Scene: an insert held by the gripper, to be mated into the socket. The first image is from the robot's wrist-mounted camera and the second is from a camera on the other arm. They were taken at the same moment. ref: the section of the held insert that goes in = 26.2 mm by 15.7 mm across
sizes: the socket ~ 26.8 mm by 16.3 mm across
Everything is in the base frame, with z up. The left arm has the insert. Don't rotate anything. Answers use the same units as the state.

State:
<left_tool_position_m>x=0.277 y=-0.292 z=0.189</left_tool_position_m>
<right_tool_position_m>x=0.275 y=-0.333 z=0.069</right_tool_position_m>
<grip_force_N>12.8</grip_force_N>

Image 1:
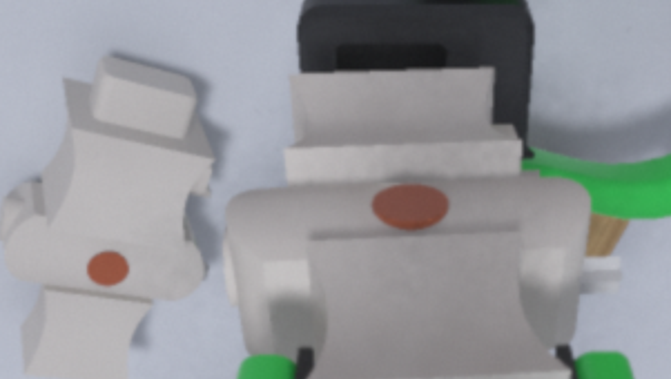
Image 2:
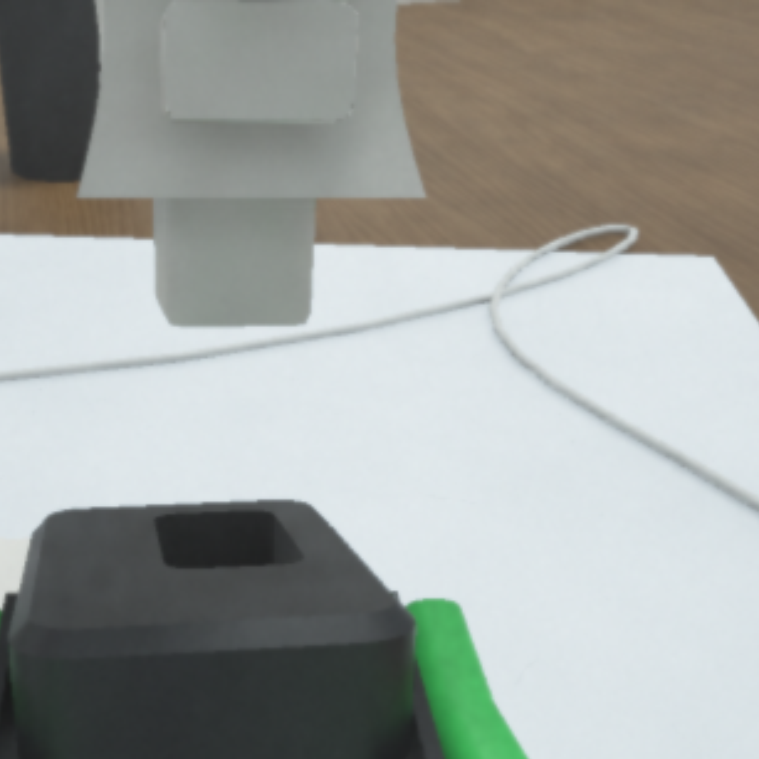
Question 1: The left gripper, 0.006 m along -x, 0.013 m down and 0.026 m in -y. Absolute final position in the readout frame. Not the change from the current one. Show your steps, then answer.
Now at x=0.277 y=-0.292 z=0.189
Move by x=-0.006 y=-0.026 z=-0.013
x: 0.277 - 0.006 = 0.271
y: -0.292 - 0.026 = -0.318
z: 0.189 - 0.013 = 0.176
Answer: x=0.271 y=-0.318 z=0.176
